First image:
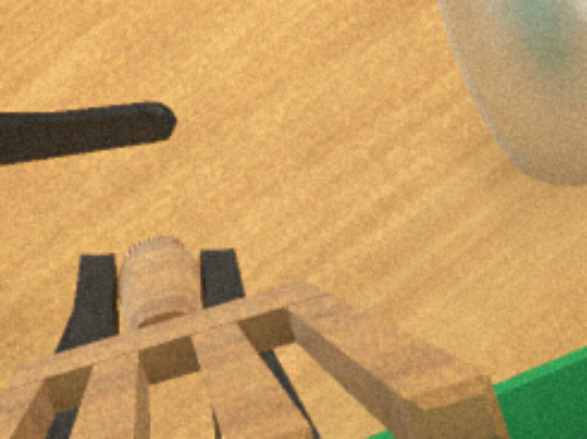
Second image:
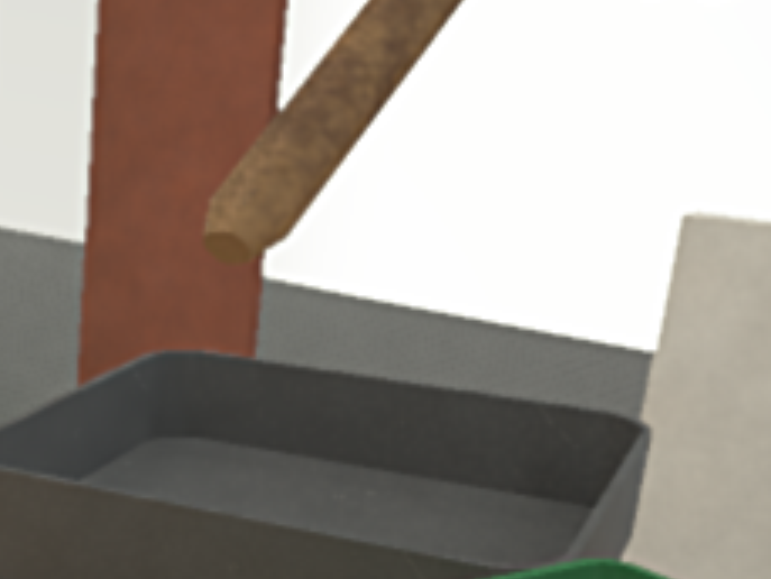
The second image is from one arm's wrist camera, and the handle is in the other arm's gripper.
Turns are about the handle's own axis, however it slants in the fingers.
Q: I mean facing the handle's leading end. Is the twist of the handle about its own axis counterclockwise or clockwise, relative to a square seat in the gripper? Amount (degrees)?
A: clockwise, 14°
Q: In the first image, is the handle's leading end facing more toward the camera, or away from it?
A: away
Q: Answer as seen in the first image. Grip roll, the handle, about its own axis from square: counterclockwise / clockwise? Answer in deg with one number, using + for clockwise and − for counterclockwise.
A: -14
